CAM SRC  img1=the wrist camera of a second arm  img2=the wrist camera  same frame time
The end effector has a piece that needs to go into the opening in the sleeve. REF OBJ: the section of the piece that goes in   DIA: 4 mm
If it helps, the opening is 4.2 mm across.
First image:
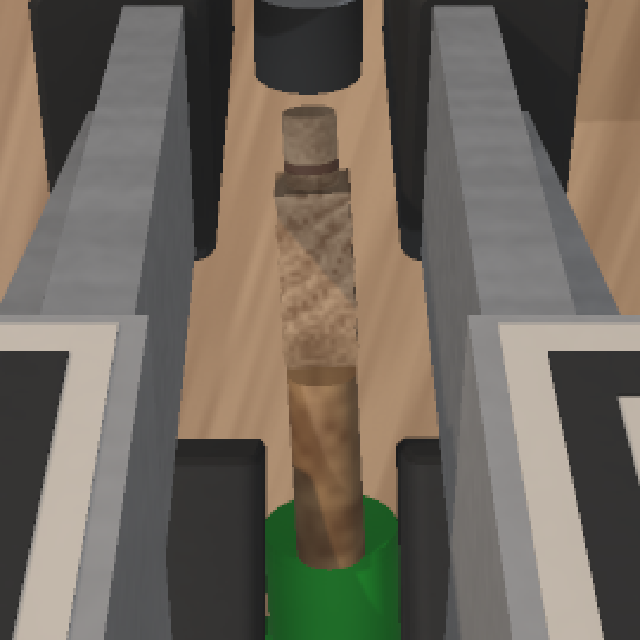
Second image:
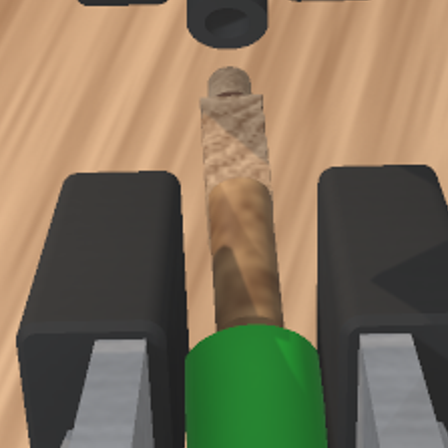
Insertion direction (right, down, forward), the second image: [-0.01, -0.90, 0.43]
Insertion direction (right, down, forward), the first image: [0.00, -0.93, -0.37]
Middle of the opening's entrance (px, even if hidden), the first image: (308, 71)
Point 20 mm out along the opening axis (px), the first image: (308, 312)
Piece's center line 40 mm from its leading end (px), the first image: (334, 609)
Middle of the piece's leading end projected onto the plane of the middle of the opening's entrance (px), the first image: (308, 54)
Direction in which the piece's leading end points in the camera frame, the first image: [-0.05, -0.98, -0.17]
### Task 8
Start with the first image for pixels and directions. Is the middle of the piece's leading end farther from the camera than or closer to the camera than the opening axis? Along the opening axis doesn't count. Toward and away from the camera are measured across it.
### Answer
Farther
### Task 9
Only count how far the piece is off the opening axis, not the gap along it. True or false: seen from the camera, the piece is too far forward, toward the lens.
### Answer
False
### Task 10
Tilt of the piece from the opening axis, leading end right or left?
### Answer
Left
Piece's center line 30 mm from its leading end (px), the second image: (249, 336)
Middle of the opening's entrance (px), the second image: (227, 23)
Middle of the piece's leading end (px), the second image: (229, 82)
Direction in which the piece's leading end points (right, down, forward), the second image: [-0.05, -0.79, 0.61]
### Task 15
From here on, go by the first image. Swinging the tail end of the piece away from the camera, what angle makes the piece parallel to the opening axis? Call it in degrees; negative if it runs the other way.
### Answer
12
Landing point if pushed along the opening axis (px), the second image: (228, 43)
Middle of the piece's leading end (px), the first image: (308, 111)
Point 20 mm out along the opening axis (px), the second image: (228, 208)
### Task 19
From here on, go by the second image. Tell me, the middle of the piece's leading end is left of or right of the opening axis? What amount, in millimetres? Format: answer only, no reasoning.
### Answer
0 mm
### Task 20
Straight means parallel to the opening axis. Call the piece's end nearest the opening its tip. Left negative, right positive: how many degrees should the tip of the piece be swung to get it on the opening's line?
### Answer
3°
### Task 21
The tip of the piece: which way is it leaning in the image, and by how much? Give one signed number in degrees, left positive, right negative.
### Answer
3°
